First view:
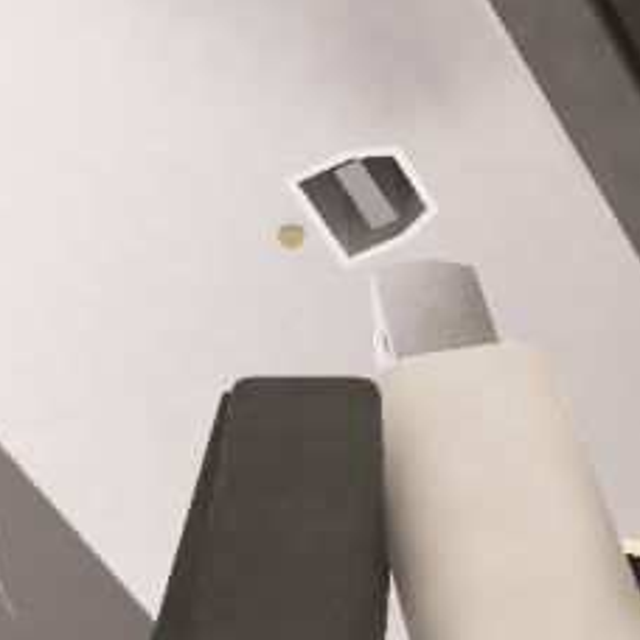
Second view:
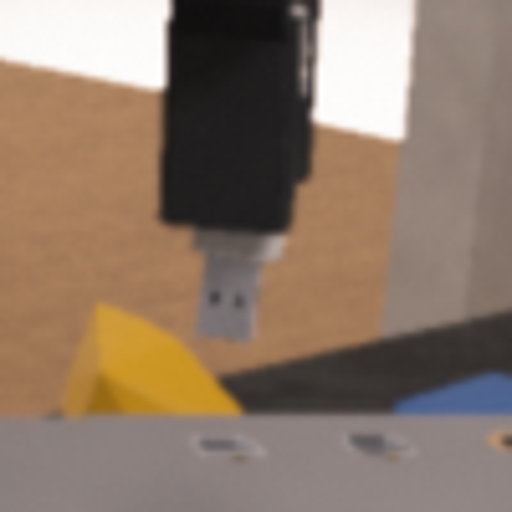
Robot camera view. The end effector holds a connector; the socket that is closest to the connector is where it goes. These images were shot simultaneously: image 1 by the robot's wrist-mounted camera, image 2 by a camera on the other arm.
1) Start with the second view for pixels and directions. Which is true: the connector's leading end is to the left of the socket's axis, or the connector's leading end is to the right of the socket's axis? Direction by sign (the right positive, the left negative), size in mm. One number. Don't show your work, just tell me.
-1.6

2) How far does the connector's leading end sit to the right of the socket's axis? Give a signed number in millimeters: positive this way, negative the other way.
-1.6

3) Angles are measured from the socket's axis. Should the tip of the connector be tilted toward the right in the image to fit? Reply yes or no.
yes

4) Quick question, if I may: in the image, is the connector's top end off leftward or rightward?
It is off 3° rightward.

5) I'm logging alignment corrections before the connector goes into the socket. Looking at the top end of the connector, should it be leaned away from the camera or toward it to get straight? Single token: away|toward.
toward

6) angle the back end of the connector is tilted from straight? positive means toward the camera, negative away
-8°

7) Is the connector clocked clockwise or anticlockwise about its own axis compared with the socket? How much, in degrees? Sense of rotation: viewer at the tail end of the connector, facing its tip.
26 degrees clockwise

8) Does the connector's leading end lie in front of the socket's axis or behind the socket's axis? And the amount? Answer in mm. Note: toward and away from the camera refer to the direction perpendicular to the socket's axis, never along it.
3.8 mm behind
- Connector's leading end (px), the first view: [422, 301]
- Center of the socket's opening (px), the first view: [366, 201]
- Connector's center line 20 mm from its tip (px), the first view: [484, 499]
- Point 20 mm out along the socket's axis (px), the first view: [374, 368]
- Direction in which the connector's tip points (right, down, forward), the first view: [-0.23, -0.60, 0.76]
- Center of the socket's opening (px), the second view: [225, 445]
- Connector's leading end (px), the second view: [224, 336]
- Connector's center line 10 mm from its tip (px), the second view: [233, 268]
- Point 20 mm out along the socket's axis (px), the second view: [237, 312]
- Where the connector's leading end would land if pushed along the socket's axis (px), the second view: [215, 437]
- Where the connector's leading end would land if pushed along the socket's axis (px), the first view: [412, 178]
